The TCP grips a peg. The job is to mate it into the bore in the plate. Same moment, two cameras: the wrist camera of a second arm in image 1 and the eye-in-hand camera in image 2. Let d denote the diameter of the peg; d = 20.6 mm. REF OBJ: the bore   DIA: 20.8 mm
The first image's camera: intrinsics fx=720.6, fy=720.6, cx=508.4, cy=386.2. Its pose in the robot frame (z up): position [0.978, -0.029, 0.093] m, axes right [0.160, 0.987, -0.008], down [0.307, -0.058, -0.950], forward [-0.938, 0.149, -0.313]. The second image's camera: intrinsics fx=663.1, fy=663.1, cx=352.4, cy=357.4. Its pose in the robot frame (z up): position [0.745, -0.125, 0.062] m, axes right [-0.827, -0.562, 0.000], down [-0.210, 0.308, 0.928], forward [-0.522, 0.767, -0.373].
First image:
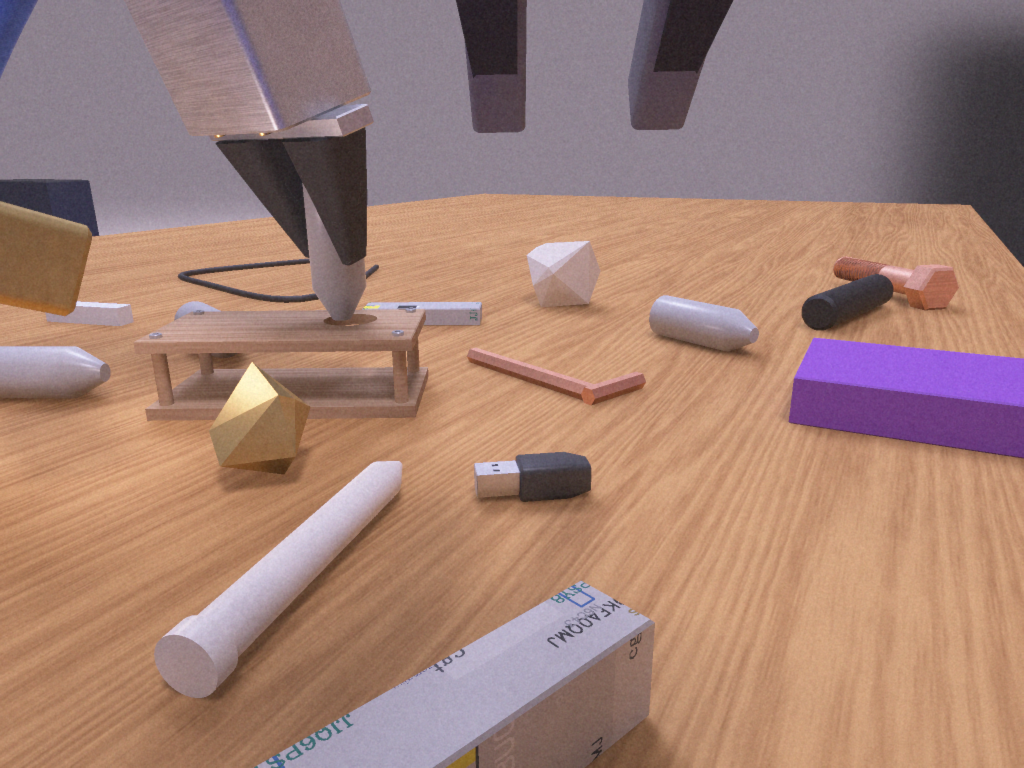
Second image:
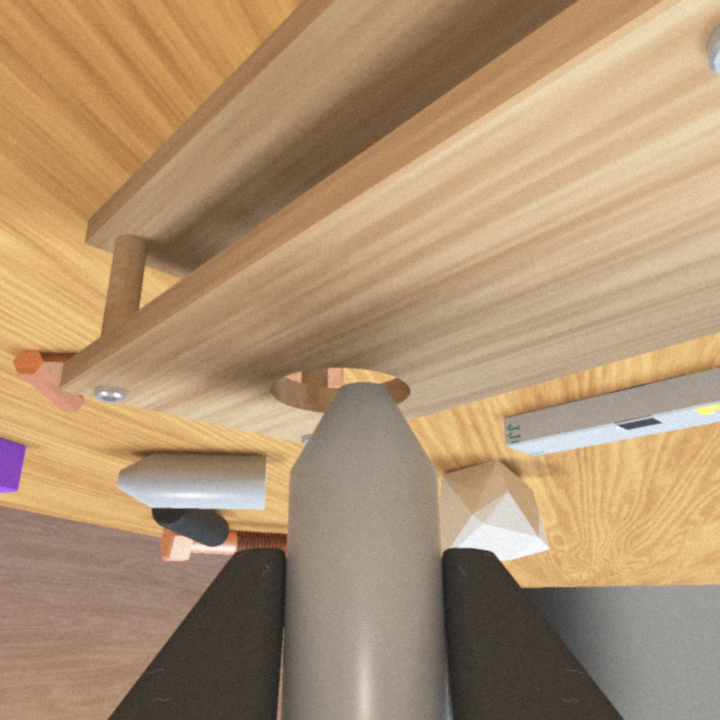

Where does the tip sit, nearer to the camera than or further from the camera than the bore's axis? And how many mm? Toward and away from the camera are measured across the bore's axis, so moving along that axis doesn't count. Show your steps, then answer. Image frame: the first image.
The first image: tip at (342, 318), bore at (350, 319)
The second image: tip at (362, 390), bore at (340, 393)
Let g be the gap along the axis, d the offset away from the first image's camera, and s the offset to the right in the first image
s ≈ -3.1 mm
In the first image it looks 0.6 mm out along the axis: 0.98 g + 0.22 d = 0.6
In the second image it looks 3.3 mm across the axis (right is positive): 0.87 d - 0.49 s = 3.3
Solving: g = 0.2 mm, d = 2.0 mm
So: Further, 2.0 mm
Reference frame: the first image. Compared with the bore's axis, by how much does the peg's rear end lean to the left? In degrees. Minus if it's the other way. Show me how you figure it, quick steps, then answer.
Tip at (342, 318)
20 mm back along its center line: (338, 267)
If it were straight, that would be at (338, 267)
The difference has a component of 0.0 px to the right
At about 2.66 px/mm, that's 0.0 / 2.66 = 0.0 mm
Its rear end leans asin(0.0 / 20) = 0° that way
So: 0
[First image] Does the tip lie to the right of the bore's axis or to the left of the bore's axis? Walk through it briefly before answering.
Tip at (342, 318), bore at (350, 319)
Gap along the axis ≈ 0.1 mm
Pushed straight in, it lands at (342, 318)
Its miss has a component of 8.2 px to the left
Scale that way ≈ 2.6 px/mm
Offset = 8.2 / 2.6 = 3.2 mm
So: Left
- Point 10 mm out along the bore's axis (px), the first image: (348, 294)
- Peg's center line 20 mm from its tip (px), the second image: (363, 529)
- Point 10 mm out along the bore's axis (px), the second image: (340, 459)
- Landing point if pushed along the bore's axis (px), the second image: (362, 389)
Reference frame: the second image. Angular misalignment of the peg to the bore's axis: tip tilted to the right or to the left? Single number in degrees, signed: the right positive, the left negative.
0
